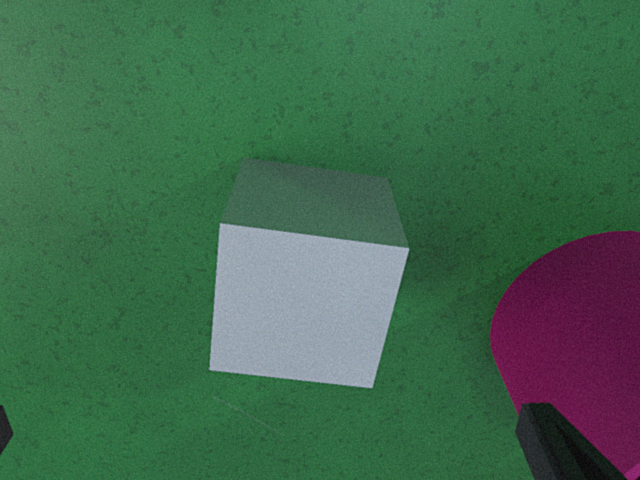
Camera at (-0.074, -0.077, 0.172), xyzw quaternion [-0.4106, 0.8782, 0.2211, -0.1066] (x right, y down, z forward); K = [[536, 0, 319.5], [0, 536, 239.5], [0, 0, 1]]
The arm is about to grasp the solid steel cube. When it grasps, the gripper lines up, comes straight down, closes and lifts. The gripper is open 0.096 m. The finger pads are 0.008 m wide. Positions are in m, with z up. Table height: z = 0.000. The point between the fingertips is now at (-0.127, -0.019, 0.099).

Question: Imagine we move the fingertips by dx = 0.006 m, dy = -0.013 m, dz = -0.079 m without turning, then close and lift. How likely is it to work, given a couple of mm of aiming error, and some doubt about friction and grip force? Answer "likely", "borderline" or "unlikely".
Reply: borderline

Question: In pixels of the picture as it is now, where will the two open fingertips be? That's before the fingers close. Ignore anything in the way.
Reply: (148, 190) and (461, 190)

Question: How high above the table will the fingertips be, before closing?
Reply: 0.020 m
